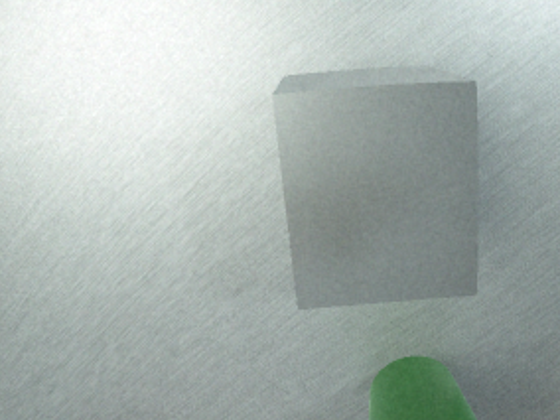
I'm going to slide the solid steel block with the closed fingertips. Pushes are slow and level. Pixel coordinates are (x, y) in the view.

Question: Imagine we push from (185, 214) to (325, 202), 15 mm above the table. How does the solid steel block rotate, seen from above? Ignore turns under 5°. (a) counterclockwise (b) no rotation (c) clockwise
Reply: a
